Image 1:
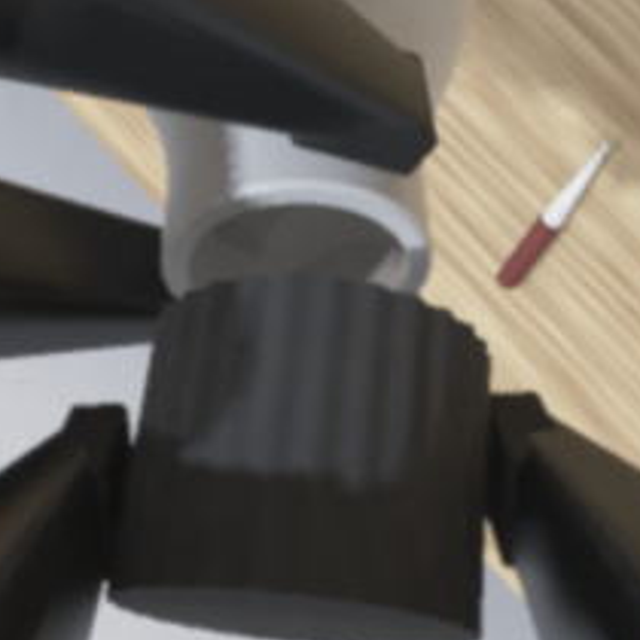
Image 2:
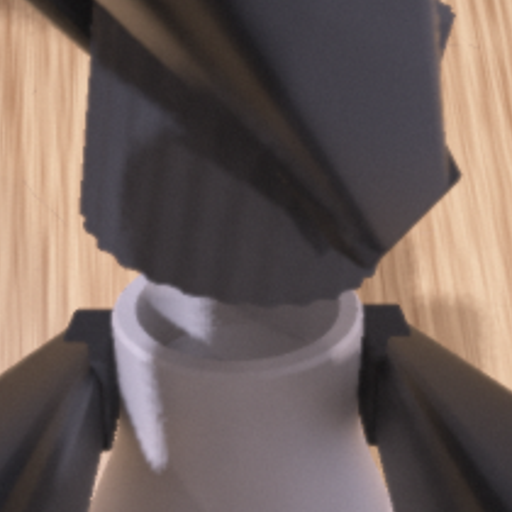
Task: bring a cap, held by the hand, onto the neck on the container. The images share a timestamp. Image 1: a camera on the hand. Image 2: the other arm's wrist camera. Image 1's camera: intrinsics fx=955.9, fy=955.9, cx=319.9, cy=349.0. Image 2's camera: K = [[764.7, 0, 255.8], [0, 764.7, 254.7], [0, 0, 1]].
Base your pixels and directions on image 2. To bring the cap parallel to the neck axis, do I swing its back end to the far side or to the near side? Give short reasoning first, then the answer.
If it were straight, the cap would be seen about 65° from end-on
It's seen about 62° from end-on
Its back end leans 65 - 62 = 3° to the near side, so its leading end points to the far side
Answer: far side
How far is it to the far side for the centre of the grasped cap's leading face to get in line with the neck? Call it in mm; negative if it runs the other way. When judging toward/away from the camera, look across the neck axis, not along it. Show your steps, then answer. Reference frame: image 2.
Image 2: leading end at [233, 220], neck at [237, 301]
Image 1: leading end at [322, 352], neck at [298, 274]
Let g be the gap along the axis, d the offset away from image 2's camera, and s the offset to the right in image 2
s ≈ -0.4 mm
In image 2 it looks 9.7 mm out along the axis: 0.86 g + 0.51 d = 9.7
In image 1 it looks 2.4 mm across the axis (right is positive): 0.89 d - 0.46 s = 2.4
Solving: g = 9.8 mm, d = 2.5 mm
Answer: -2.5
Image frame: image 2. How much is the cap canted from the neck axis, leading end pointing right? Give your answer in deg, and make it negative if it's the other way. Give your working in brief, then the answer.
Leading end at [233, 220]
10 mm back along its center line: [248, 142]
If it were straight, that would be at [232, 138]
The difference has a component of 15.8 px right
At about 8.93 px/mm, that's 15.8 / 8.93 = 1.8 mm
Its back end leans asin(1.8 / 10) = 10° that way, so its leading end points left
Answer: -10
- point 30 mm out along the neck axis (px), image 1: [304, 531]
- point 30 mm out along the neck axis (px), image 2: [234, 51]
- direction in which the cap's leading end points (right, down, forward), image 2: [-0.18, 0.85, 0.50]
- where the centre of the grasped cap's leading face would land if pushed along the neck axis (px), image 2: [234, 291]
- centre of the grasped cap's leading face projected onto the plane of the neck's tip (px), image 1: [319, 278]
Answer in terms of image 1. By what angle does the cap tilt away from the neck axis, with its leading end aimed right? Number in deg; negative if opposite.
+8
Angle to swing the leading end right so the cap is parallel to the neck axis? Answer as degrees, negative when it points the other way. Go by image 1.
-8
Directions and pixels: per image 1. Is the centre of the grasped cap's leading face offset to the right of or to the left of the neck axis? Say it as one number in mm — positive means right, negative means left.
+2.4
